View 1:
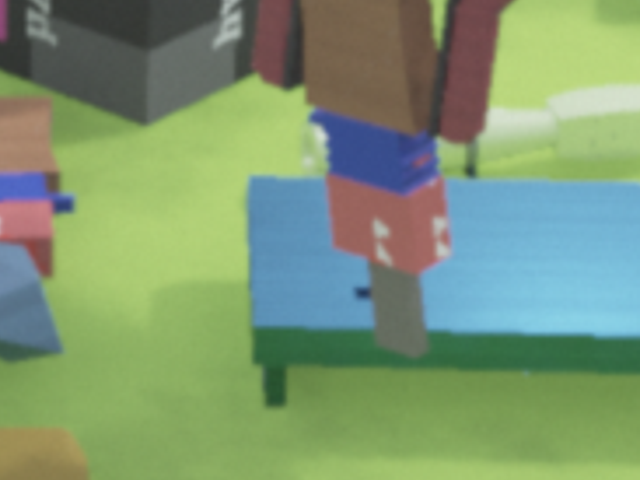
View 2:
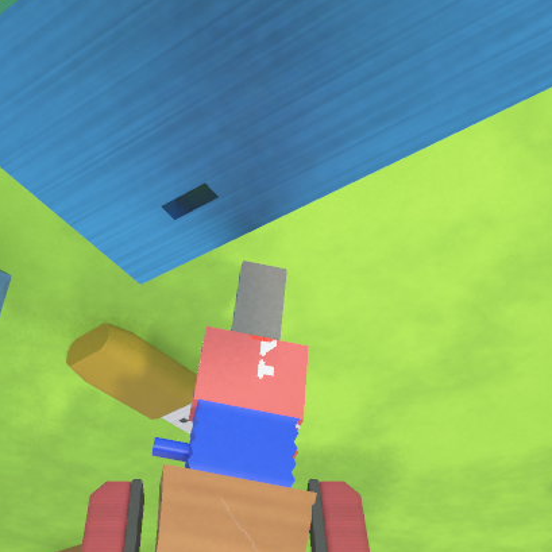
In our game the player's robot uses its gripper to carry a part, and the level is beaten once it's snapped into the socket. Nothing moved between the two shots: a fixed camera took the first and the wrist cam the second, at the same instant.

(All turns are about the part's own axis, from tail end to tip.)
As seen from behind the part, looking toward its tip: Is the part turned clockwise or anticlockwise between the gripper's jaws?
clockwise
